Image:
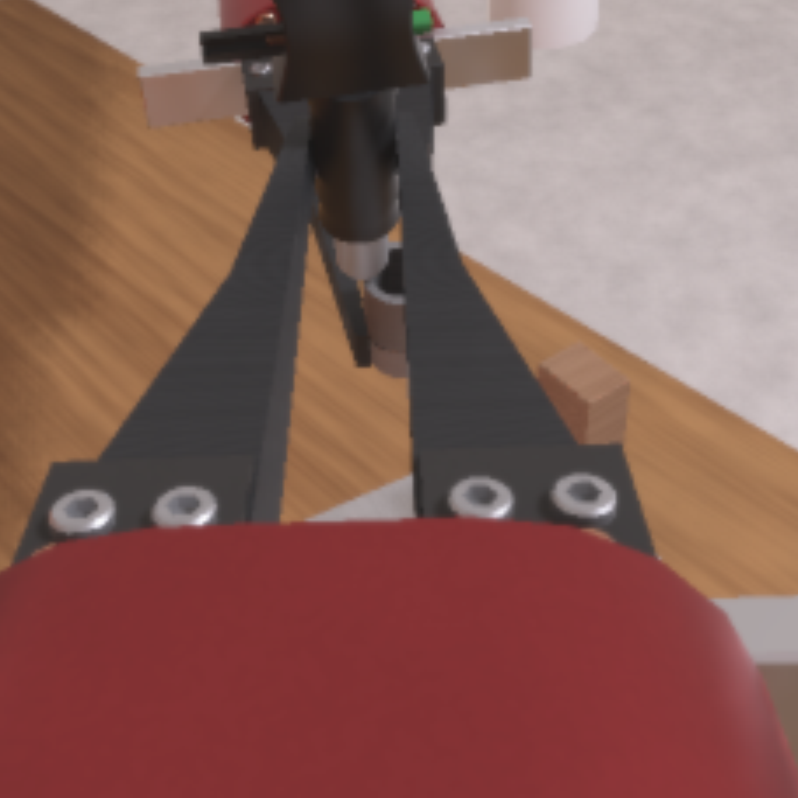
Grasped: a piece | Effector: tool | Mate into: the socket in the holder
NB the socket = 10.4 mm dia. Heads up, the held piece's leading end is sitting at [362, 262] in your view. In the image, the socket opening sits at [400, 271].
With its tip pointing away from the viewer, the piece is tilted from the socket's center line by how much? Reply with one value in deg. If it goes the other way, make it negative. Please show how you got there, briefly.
Tip at [362, 262]
50 mm back along its center line: [348, 50]
If it were straight, that would be at [348, 49]
The difference has a component of 0.0 px toward the viewer
At about 4.77 px/mm, that's 0.0 / 4.77 = 0.0 mm
Its back end leans asin(0.0 / 50) = 0° that way
So: 0
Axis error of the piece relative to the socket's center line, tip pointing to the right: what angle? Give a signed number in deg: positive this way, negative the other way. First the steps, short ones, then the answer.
Tip at [362, 262]
50 mm back along its center line: [348, 50]
If it were straight, that would be at [348, 49]
The difference has a component of 0.0 px to the left
At about 7.02 px/mm, that's 0.0 / 7.02 = 0.0 mm
Its back end leans asin(0.0 / 50) = 0° that way
So: 0
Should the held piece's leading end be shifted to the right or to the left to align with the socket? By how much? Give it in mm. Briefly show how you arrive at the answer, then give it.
Tip at [362, 262], socket at [400, 271]
Gap along the axis ≈ 2.0 mm
Pushed straight in, it lands at [363, 269]
Its miss has a component of 36.7 px to the left
Scale that way ≈ 5.75 px/mm
Offset = 36.7 / 5.75 = 6.4 mm
So: 6.4 mm right
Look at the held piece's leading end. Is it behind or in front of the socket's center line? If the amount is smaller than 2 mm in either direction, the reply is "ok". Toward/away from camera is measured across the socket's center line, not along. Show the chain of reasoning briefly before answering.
Tip at [362, 262], socket at [400, 271]
Gap along the axis ≈ 2.0 mm
Pushed straight in, it lands at [363, 269]
Its miss has a component of 3.8 px away from the viewer
Scale that way ≈ 4.63 px/mm
Offset = 3.8 / 4.63 = 0.8 mm
So: ok
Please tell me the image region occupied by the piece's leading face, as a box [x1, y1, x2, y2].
[341, 246, 383, 279]
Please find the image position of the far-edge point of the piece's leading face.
[362, 246]
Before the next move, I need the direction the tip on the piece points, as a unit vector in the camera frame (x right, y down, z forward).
[0.03, 0.68, 0.73]
